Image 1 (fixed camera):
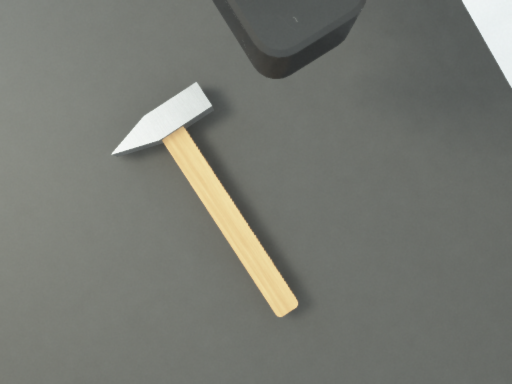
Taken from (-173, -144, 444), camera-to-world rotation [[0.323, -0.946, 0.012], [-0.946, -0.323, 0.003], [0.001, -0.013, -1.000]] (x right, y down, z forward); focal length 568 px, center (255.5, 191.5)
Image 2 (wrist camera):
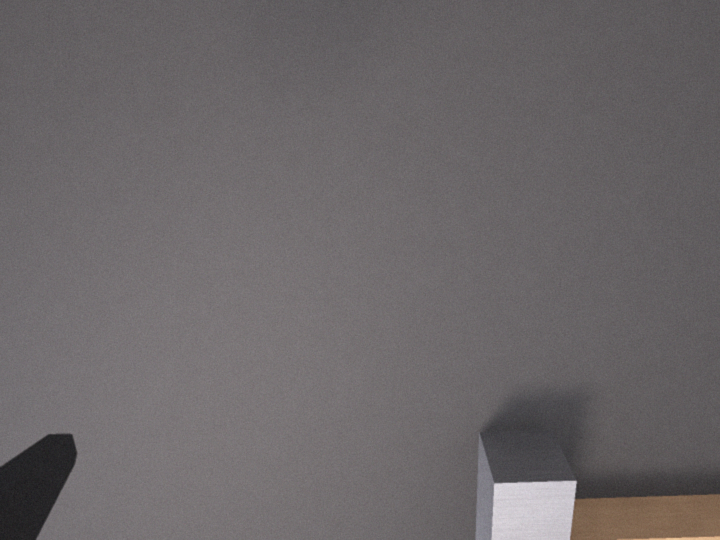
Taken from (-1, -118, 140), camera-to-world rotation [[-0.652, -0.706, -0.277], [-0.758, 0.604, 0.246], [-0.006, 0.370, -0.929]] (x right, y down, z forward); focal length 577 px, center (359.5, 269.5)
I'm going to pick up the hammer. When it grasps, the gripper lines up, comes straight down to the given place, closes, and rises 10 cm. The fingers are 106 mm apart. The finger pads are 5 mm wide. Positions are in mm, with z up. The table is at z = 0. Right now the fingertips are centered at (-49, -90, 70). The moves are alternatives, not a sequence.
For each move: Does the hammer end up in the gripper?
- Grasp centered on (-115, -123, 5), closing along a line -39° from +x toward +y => No
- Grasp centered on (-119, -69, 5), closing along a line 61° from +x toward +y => Yes
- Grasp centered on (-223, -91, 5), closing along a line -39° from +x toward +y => No
